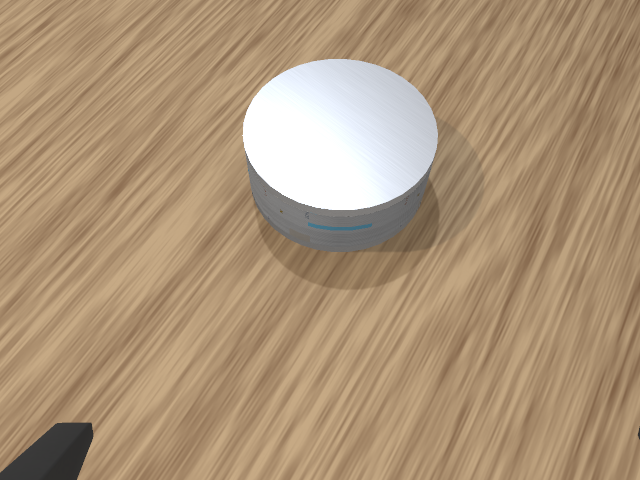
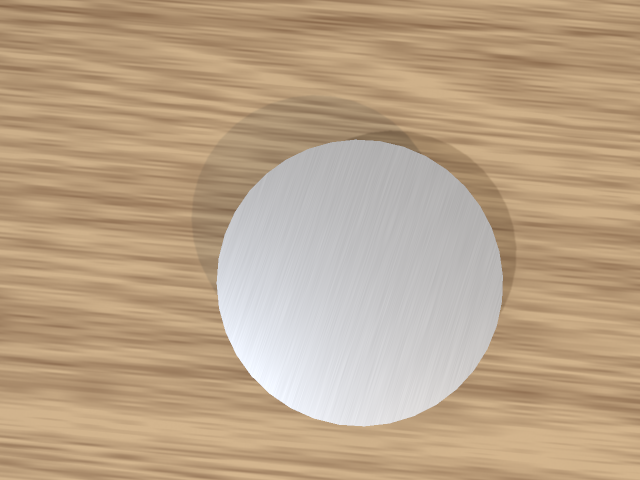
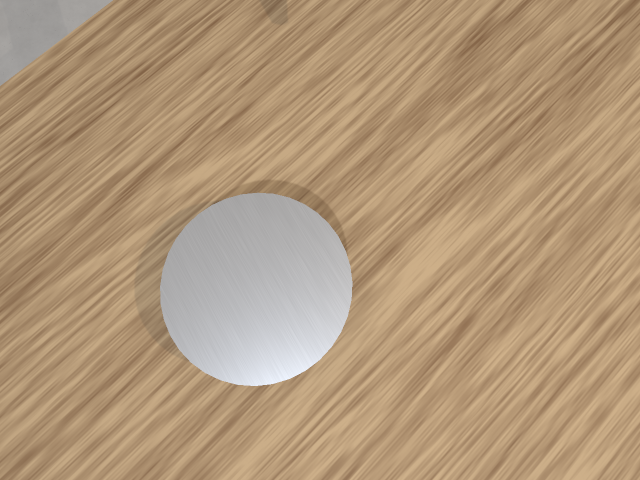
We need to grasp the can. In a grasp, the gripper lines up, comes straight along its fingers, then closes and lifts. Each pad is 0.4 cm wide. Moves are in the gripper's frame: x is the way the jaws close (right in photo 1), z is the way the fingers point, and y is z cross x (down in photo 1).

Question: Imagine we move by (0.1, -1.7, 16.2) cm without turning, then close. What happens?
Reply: It's held firmly, and lifts cleanly.

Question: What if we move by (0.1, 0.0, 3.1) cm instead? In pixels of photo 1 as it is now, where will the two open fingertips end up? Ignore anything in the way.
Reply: (142, 345) and (576, 345)

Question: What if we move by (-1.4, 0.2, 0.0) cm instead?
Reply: (21, 436) and (566, 436)
